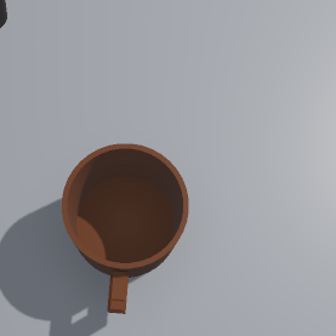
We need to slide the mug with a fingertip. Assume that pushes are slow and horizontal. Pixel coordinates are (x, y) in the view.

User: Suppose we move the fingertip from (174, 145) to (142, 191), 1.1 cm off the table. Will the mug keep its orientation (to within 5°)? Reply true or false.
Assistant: true
